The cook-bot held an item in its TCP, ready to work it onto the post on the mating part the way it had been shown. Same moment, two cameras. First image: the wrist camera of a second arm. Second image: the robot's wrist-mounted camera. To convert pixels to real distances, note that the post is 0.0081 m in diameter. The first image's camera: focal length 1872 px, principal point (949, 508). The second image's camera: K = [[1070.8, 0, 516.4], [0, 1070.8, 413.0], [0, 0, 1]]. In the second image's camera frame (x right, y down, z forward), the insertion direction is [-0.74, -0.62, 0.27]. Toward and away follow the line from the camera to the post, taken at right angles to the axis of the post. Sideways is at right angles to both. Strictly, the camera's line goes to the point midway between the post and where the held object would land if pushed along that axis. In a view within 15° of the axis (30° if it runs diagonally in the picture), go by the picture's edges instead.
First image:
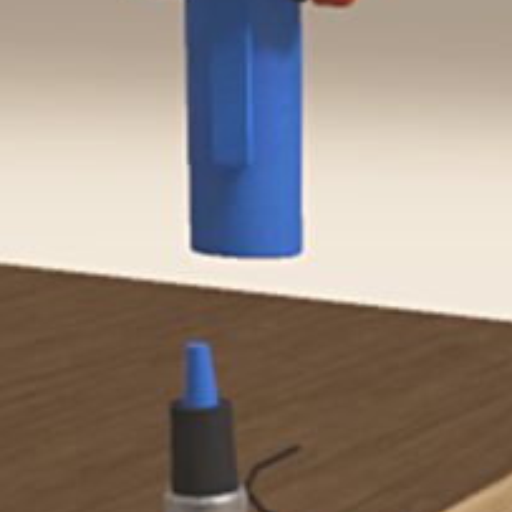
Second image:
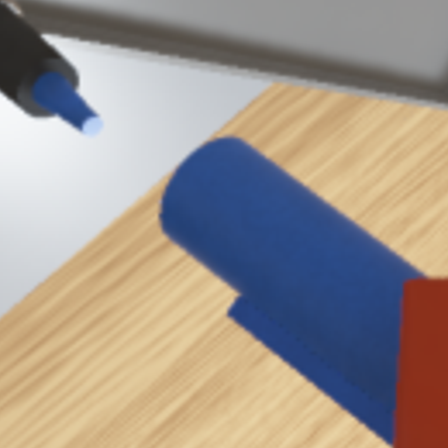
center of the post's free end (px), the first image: (197, 345)
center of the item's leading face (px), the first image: (246, 252)
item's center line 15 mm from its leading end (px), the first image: (245, 128)
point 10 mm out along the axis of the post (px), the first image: (193, 264)
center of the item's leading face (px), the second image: (206, 189)
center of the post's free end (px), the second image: (93, 126)
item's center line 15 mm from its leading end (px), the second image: (308, 267)
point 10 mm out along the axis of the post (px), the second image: (155, 180)
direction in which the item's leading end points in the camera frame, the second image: [-0.77, -0.59, 0.25]
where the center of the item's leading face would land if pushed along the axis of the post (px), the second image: (138, 131)
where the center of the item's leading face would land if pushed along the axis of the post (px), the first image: (251, 342)
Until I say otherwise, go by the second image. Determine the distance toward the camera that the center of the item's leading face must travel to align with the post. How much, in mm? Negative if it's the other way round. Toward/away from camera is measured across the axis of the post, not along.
6
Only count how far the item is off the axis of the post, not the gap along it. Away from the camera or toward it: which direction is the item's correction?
Toward the camera.
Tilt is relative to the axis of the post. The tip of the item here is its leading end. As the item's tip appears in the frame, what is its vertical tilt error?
Tip tilted down
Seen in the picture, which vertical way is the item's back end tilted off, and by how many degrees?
Up, 3°
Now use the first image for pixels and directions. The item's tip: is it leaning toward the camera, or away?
toward
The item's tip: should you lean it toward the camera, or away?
away
